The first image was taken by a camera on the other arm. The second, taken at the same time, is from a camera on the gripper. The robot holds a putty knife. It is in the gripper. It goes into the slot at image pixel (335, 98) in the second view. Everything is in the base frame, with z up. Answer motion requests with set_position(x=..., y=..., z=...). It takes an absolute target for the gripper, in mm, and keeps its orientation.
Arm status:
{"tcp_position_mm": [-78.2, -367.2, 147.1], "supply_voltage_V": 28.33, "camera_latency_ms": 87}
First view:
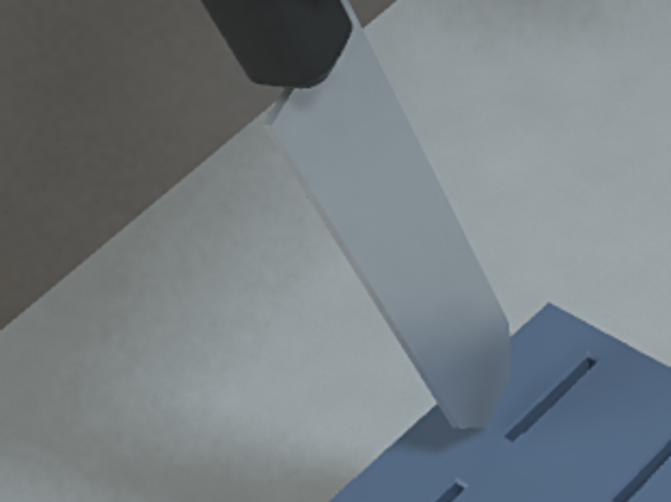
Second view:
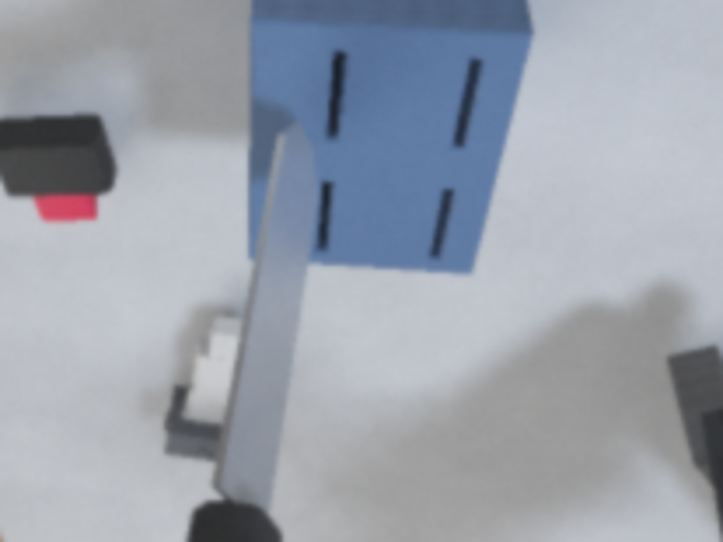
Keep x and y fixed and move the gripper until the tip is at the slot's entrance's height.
set_position(x=-78.2, y=-367.2, z=144.5)
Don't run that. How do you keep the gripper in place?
set_position(x=-78.2, y=-367.2, z=147.1)
